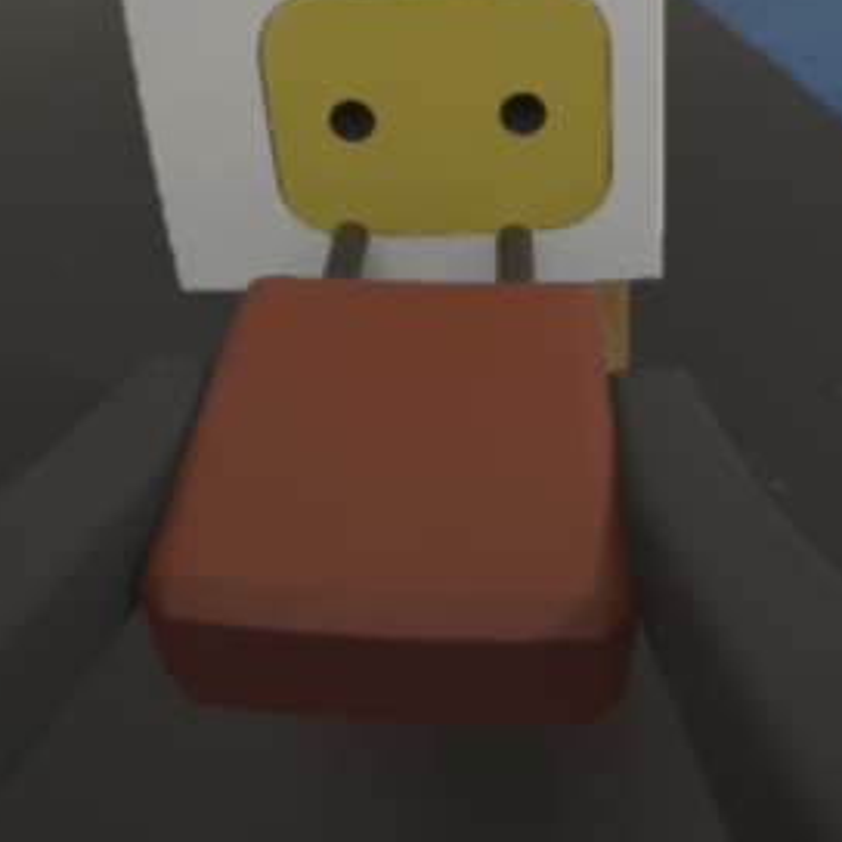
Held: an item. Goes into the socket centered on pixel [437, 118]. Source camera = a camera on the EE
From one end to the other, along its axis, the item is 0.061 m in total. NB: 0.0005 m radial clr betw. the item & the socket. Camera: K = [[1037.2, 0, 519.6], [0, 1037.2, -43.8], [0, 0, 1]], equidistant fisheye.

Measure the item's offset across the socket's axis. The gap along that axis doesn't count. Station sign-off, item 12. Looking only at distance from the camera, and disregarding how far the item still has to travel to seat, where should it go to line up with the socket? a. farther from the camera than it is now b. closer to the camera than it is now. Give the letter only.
b
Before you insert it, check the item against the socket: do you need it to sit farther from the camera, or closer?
Closer
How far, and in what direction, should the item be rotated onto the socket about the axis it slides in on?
4 degrees counterclockwise
